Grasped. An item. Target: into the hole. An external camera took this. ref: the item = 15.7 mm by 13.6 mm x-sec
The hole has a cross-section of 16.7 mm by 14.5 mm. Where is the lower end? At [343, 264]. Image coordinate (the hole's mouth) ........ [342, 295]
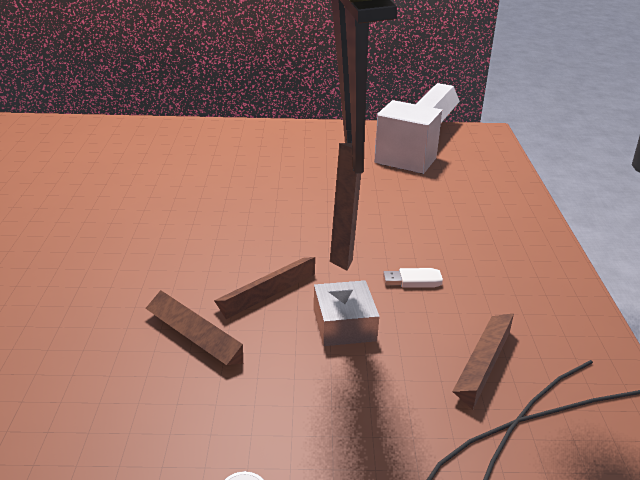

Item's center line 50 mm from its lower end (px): [349, 192]
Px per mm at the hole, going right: 1.5
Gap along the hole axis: 22.3 mm
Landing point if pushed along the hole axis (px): [341, 292]

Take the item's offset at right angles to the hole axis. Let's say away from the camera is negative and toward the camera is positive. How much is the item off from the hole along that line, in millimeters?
-2.9 mm

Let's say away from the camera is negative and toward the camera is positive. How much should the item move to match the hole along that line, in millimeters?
+2.9 mm

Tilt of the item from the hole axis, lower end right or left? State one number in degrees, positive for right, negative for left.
-2

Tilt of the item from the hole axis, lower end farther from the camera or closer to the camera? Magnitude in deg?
Closer, 6 deg
